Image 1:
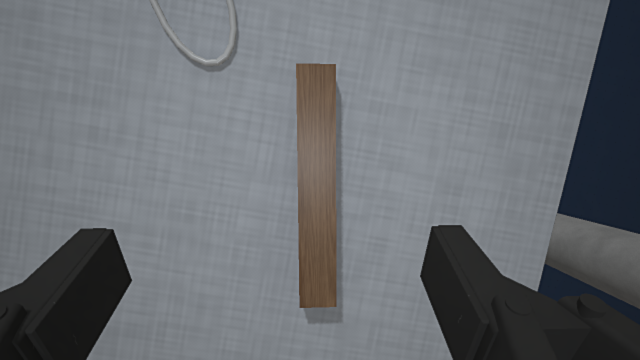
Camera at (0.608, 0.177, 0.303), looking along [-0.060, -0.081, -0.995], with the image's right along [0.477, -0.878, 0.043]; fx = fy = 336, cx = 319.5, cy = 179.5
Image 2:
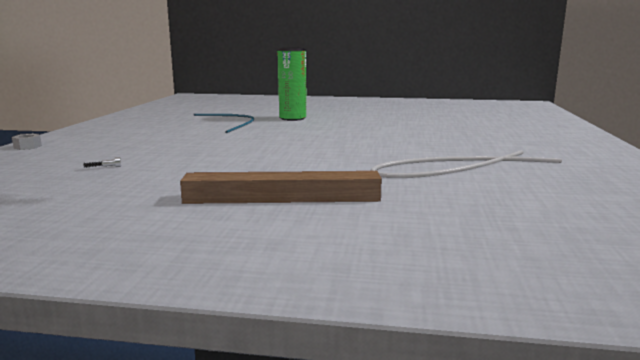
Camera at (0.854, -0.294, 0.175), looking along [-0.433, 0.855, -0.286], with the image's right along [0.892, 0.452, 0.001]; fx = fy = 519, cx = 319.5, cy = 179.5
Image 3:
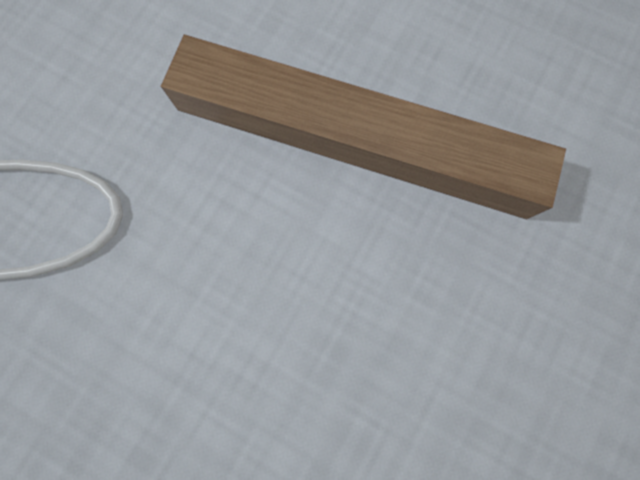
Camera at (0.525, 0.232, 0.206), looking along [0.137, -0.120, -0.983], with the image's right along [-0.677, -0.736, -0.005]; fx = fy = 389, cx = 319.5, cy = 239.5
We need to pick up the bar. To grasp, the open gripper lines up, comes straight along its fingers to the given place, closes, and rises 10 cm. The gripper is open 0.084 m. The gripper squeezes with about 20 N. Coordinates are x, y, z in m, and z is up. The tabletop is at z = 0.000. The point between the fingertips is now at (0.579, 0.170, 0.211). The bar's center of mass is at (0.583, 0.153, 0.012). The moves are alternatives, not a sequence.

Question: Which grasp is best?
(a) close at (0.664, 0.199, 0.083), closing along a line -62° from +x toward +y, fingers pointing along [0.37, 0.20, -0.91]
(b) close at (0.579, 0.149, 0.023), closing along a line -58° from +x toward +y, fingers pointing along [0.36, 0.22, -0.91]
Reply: (b)
